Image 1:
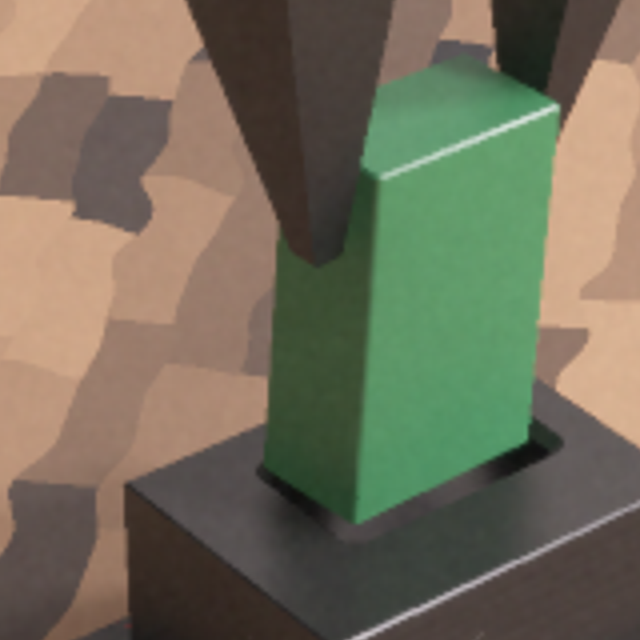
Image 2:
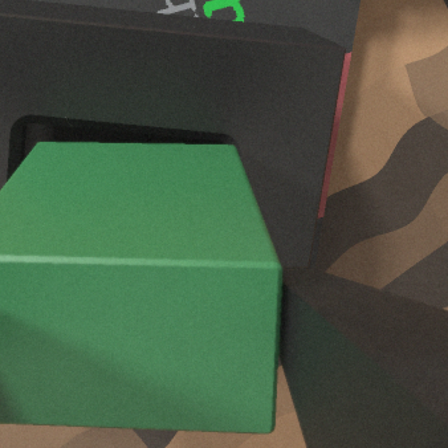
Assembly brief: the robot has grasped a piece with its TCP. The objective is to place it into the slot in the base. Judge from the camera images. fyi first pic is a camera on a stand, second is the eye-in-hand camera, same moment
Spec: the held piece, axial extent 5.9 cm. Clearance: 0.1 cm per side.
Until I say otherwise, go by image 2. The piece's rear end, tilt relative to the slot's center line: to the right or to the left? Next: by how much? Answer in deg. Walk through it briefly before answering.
Tip at (135, 196)
50 mm back along its center line: (117, 311)
If it were straight, that would be at (142, 325)
The difference has a component of 24.8 px to the left
At about 8.16 px/mm, that's 24.8 / 8.16 = 3.0 mm
Its rear end leans asin(3.0 / 50) = 3° that way, so its tip points to the right
Final answer: 3° left
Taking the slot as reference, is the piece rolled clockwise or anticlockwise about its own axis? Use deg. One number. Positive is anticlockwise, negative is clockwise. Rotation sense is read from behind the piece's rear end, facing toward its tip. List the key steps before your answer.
Across its tip, its midline runs from (39, 194) to (232, 198)
Matched to the slot, that would run from (40, 185) to (231, 207)
So it's rolled about 6° anticlockwise
Final answer: 6
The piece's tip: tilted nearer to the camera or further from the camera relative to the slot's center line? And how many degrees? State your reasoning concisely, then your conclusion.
If it were straight, the piece would be seen about 18° from end-on
It's seen about 17° from end-on
Its rear end leans 18 - 17 = 1° nearer to the camera, so its tip points further from the camera
Final answer: 1° further
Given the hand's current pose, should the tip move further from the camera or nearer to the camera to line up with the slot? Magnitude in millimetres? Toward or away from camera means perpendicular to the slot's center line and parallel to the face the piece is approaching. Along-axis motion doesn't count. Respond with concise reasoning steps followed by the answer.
Image 2: tip at (135, 196), slot at (120, 192)
Image 1: tip at (396, 454), slot at (411, 456)
Let g be the gap along the axis, d the offset away from image 2's camera, and s the offset to the right in image 2
s ≈ 2.7 mm
In image 2 it looks 0.7 mm out along the axis: 0.31 g + 0.95 d - 0.03 s = 0.7
In image 1 it looks 0.3 mm out along the axis: 0.82 g + 0.4 d - 0.4 s = 0.3
Solving: g = 1.5 mm, d = 0.3 mm
Final answer: 0.3 mm nearer
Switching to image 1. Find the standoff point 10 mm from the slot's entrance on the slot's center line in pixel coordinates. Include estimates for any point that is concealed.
(411, 402)
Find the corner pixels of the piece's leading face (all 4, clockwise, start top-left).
(265, 467), (437, 387), (525, 442), (353, 525)
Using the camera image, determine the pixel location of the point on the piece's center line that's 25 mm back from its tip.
(407, 314)
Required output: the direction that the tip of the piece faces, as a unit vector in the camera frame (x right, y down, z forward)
[-0.11, 0.88, 0.46]
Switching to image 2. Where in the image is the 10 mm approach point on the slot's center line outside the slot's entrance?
(120, 210)
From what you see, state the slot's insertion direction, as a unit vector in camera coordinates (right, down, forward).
[0.00, -0.23, 0.97]
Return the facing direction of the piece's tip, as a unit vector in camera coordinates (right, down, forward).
[0.07, -0.20, 0.98]
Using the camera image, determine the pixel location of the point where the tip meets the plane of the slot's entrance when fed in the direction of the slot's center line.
(135, 194)
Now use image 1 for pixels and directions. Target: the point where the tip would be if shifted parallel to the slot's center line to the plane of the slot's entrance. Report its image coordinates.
(396, 463)
